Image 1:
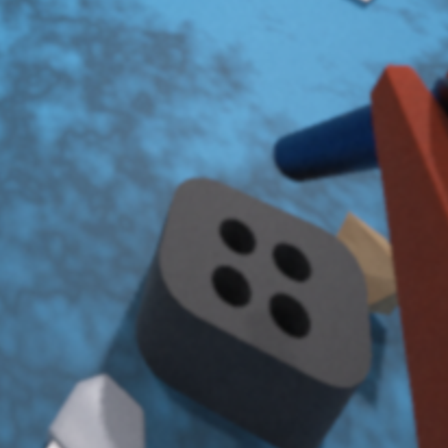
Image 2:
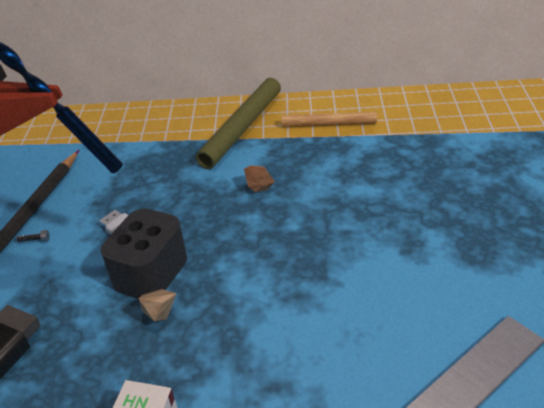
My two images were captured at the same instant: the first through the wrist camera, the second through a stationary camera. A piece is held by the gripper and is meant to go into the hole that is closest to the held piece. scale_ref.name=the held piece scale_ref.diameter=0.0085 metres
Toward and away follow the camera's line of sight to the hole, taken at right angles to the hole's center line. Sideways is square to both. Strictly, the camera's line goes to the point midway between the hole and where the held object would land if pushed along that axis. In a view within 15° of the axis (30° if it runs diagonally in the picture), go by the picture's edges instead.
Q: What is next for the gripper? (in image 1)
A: Swing the piece's back end 13.7° left and 30.2° farther from the camera, pivoting on its bottom. Move the piece 1.0 mm left. Then push it straight in.
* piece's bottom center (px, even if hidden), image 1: (293, 158)
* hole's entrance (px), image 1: (231, 285)
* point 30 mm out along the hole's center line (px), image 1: (267, 202)
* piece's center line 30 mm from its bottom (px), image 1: (359, 140)
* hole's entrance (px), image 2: (135, 226)
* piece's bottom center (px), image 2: (118, 169)
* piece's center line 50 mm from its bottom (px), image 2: (53, 102)
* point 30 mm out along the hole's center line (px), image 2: (125, 188)
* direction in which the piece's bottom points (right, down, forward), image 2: [0.59, 0.68, 0.44]
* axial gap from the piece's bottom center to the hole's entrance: 44.8 mm
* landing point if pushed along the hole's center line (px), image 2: (134, 226)
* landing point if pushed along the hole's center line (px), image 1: (235, 289)
